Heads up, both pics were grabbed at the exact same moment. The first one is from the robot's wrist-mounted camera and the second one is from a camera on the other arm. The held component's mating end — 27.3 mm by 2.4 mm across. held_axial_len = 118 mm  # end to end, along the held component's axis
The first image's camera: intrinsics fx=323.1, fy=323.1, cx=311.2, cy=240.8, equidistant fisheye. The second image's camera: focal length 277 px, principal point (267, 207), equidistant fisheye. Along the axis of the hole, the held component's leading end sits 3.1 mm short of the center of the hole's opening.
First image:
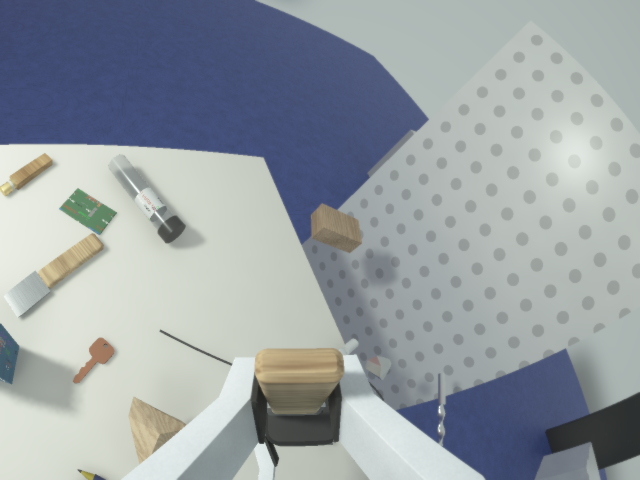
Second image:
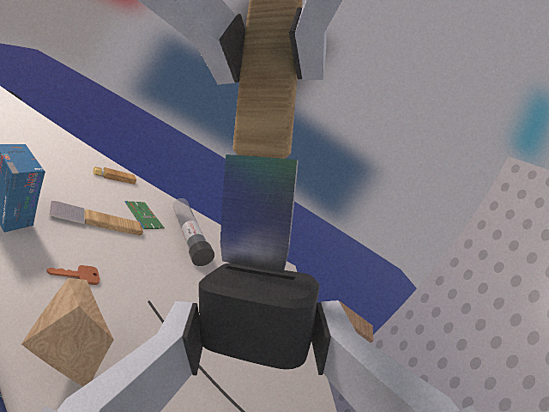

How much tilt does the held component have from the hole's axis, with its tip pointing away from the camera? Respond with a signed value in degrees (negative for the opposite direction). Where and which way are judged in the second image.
2
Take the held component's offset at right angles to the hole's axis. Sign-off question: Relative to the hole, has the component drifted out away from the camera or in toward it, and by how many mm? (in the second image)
In toward the camera, 3 mm
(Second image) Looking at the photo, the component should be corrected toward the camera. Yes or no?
No
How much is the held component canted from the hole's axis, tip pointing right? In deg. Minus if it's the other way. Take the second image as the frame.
-1
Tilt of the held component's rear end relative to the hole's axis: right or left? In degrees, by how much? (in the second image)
right, 1 degree
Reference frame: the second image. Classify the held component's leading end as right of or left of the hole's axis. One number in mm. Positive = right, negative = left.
-3
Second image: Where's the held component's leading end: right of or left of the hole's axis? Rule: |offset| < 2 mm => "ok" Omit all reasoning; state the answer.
left
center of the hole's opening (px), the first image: (297, 409)
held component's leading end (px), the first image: (293, 414)
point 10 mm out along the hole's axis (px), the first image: (297, 407)
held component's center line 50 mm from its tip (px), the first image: (295, 402)
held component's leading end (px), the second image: (252, 266)
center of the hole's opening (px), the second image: (259, 272)
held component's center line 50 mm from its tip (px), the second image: (262, 136)
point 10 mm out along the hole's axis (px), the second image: (261, 248)
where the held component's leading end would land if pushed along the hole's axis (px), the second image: (251, 274)
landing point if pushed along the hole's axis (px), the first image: (293, 415)
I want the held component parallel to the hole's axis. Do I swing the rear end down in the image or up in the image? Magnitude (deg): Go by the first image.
up, 1 degree
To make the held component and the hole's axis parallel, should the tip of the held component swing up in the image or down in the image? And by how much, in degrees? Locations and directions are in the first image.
down, 1 degree
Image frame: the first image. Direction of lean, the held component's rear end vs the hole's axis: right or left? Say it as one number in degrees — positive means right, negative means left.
2
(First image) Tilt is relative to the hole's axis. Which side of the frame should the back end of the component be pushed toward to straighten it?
Left
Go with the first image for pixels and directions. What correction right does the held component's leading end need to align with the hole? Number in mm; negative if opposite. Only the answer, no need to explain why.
2
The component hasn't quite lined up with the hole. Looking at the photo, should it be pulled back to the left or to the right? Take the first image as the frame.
It should be pulled back to the right.
